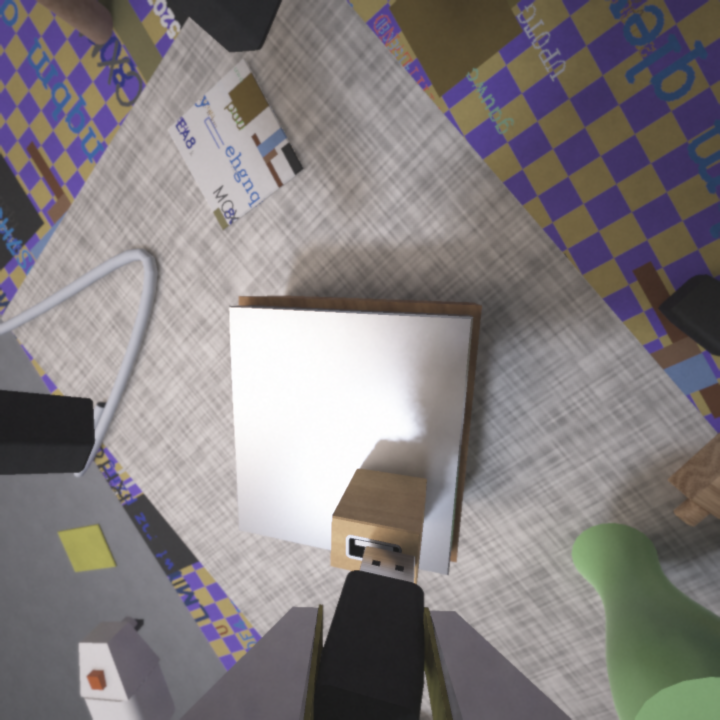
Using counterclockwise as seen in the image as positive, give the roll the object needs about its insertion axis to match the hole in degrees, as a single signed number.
3
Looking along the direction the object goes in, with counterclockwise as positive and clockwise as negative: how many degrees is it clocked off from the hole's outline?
-3°
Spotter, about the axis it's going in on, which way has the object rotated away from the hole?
Clockwise
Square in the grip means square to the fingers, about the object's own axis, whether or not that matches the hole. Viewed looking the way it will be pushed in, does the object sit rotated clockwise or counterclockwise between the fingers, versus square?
clockwise
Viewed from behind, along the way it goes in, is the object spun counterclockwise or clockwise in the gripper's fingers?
clockwise
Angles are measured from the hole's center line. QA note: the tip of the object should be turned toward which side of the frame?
Right
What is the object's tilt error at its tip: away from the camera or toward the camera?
The tip is off by 7° away from the camera.
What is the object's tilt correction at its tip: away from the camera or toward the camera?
The tip needs 7° toward the camera.
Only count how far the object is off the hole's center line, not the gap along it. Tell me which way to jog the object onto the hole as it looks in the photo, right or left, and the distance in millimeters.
Left, 4 millimeters
